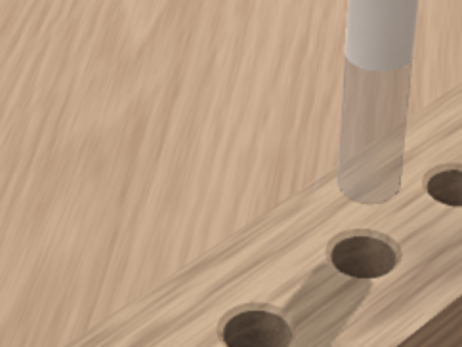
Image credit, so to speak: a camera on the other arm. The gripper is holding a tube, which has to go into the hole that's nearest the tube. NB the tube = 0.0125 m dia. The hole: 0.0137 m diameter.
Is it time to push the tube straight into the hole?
Yes. It's lined up and straight, so guide it straight in.
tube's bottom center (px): (368, 187)
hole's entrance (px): (363, 253)
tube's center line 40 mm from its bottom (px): (381, 14)
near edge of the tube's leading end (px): (367, 204)
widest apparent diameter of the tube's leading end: 57 px
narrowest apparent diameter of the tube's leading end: 34 px
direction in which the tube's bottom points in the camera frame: [0.05, 0.77, 0.63]
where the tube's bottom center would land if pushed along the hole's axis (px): (363, 252)
